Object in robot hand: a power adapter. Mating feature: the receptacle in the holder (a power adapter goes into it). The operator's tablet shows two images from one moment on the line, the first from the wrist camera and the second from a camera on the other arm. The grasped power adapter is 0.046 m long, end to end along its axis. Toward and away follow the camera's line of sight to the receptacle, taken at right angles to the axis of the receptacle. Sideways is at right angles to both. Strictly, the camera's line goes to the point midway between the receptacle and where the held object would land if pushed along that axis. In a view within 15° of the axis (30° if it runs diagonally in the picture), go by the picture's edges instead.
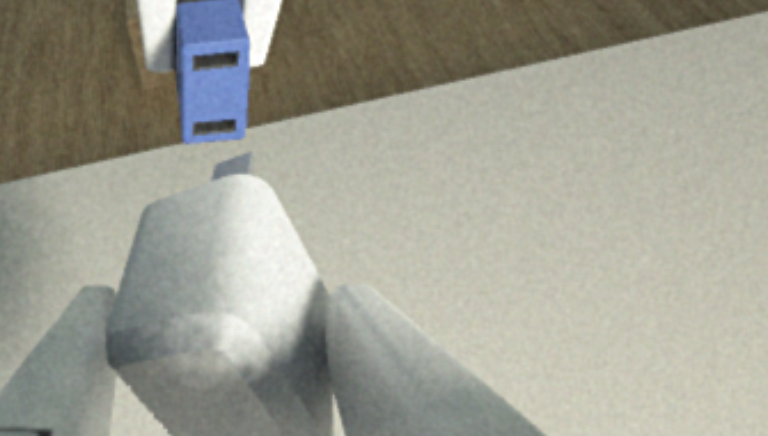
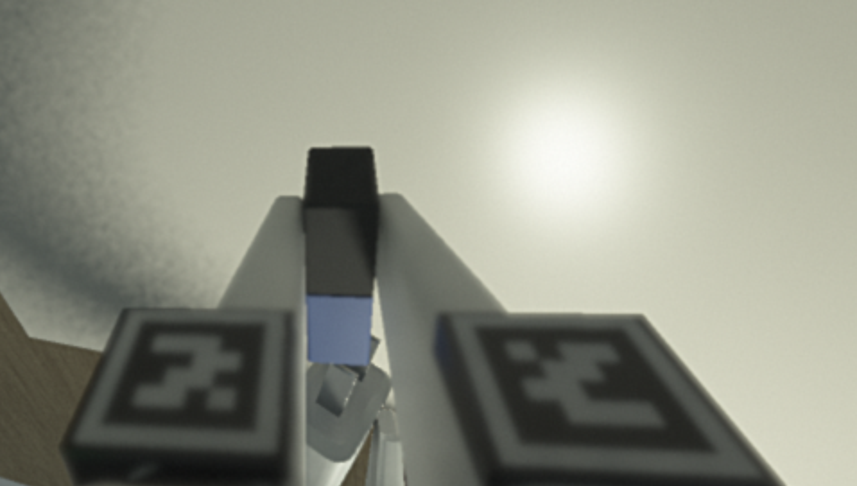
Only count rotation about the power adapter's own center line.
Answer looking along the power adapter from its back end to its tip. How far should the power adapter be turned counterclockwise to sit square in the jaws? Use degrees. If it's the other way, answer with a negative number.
-28
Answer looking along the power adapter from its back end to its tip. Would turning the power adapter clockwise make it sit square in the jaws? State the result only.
Yes
